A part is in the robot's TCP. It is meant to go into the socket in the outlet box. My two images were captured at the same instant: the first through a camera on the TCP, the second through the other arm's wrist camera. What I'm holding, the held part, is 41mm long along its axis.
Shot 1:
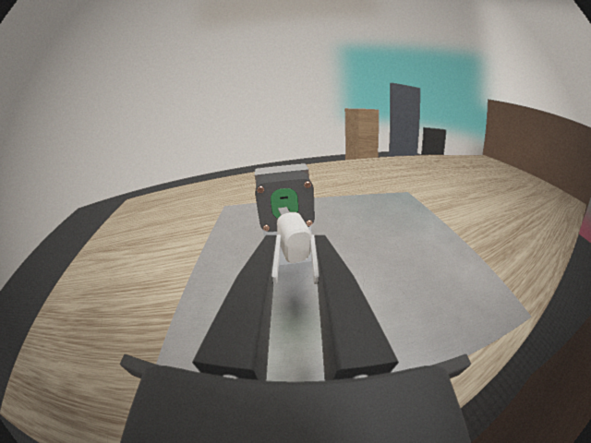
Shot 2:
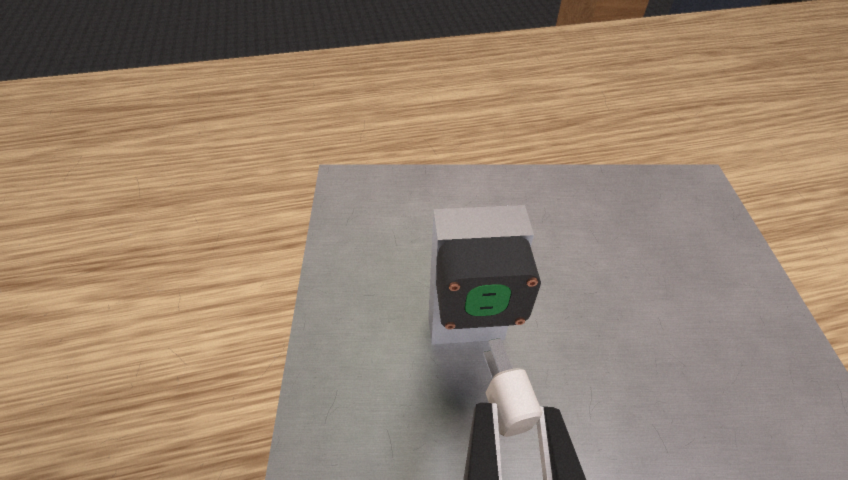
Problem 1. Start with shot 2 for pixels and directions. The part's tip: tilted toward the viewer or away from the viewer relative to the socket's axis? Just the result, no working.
Toward
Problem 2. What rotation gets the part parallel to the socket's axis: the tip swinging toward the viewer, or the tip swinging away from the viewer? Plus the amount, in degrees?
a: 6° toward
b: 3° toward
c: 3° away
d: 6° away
d
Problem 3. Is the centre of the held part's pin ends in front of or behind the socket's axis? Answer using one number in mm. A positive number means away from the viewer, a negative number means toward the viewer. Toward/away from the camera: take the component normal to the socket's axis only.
-4.3
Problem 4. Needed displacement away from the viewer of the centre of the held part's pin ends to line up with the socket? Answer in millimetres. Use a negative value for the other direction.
4.3
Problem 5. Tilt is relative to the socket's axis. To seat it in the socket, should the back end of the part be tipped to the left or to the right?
left
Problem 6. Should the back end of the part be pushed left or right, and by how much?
Left, 9°
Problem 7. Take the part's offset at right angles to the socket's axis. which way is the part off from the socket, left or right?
left
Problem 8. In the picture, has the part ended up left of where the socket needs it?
Yes
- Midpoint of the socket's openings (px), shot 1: [284, 204]
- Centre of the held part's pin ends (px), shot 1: [282, 215]
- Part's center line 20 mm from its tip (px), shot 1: [289, 229]
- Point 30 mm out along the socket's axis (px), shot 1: [287, 220]
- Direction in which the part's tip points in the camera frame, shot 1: [-0.29, -0.51, 0.81]
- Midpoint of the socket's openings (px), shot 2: [487, 301]
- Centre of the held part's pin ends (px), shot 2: [491, 345]
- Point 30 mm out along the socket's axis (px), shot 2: [497, 351]
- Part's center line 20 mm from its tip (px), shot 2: [505, 383]
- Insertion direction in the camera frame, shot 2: [-0.08, -0.75, 0.65]
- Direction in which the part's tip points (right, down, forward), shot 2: [-0.26, -0.78, 0.58]
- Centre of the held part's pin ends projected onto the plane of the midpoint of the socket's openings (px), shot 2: [482, 297]
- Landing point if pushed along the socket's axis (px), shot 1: [280, 201]
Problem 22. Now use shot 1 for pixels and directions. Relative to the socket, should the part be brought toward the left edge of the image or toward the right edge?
It should be brought toward the right edge.
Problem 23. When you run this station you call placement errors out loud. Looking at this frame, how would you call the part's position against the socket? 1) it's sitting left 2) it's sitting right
1
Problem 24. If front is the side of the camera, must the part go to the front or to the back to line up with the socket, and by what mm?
To the back, 3.8 mm.
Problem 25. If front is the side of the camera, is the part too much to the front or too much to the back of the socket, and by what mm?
Too much to the front, 3.8 mm.
